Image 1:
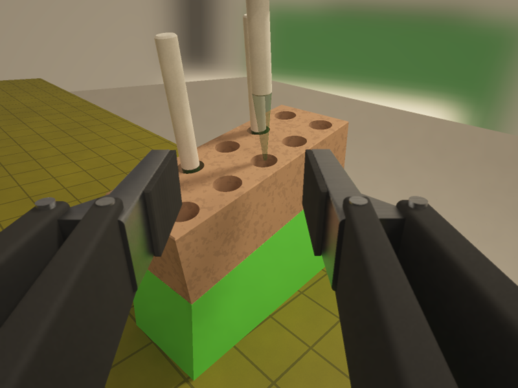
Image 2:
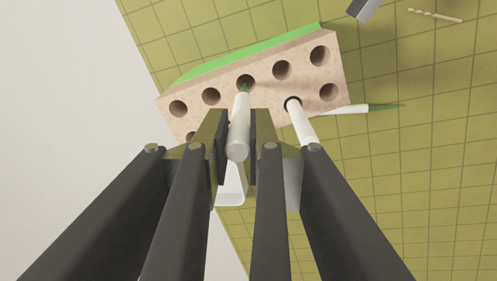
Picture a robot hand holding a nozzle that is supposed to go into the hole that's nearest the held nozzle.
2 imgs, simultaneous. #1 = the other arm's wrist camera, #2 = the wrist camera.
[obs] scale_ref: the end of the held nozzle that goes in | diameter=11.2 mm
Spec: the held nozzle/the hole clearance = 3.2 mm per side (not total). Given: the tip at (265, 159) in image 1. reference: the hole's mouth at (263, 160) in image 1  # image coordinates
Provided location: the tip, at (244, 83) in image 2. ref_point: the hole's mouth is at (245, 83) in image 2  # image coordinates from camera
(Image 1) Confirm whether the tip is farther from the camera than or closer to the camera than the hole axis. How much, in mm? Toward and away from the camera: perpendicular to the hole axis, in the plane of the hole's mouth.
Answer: farther, 0.5 mm
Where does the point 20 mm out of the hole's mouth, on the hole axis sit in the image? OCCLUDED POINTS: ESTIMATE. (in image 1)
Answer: (262, 131)
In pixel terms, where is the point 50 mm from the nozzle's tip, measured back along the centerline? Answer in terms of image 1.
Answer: (261, 82)
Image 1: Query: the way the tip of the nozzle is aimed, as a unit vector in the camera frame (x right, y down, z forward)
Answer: [0.05, 0.82, 0.57]
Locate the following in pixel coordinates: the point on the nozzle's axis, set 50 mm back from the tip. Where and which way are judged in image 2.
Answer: (242, 102)
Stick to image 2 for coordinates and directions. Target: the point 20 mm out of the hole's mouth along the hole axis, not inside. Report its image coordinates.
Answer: (245, 90)
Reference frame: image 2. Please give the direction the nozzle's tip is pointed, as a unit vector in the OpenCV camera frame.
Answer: [0.00, -0.45, 0.89]
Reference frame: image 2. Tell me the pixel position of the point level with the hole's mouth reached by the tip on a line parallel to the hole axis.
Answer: (244, 83)
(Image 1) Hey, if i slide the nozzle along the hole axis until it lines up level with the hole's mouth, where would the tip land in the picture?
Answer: (265, 160)
